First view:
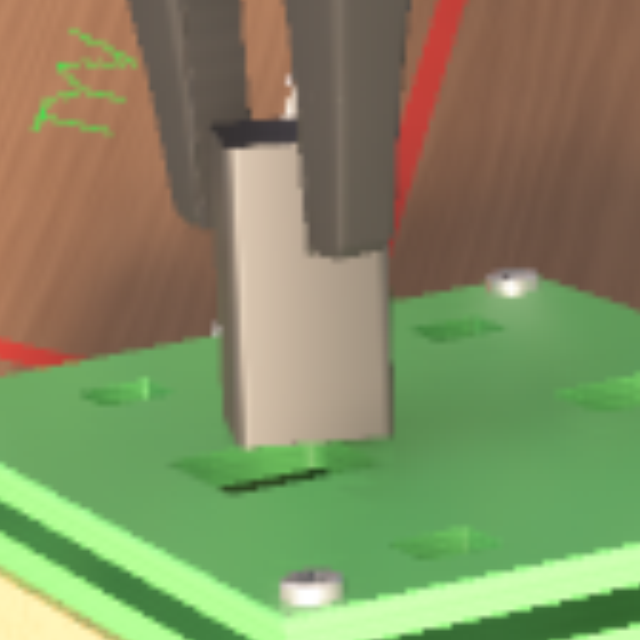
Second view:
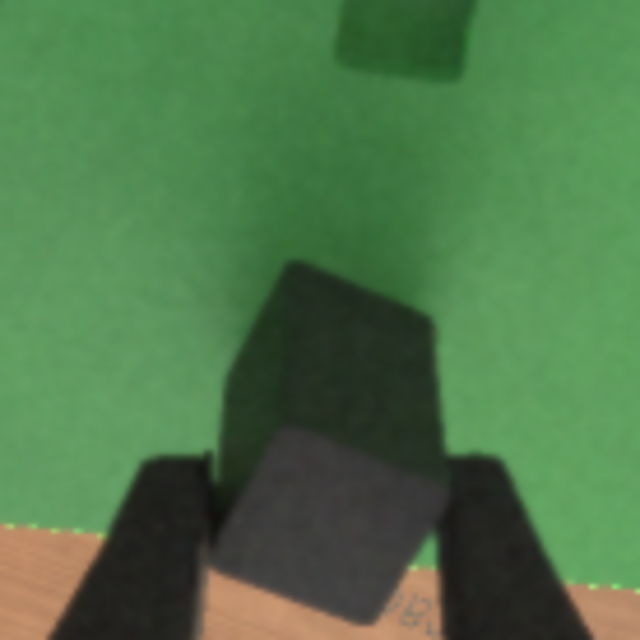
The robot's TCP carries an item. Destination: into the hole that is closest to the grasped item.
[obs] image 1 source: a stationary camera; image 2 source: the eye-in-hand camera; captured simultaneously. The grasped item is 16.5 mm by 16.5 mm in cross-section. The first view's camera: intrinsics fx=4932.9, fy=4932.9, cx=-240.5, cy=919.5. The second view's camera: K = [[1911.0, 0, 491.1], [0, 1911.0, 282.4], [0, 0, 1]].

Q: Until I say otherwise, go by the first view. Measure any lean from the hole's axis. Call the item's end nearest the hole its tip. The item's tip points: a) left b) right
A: a
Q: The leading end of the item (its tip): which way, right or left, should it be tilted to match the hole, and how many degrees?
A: Right, 2°
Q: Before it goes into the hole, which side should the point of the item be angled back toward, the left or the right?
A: It should be angled back toward the right.
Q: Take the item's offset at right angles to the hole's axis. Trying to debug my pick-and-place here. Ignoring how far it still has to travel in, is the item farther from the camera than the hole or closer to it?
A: Farther
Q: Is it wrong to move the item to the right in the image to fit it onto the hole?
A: Yes
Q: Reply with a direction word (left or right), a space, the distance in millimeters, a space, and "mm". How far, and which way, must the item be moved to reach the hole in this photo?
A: left 3.9 mm
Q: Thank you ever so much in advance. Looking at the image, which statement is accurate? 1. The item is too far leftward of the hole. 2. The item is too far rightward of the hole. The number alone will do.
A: 2
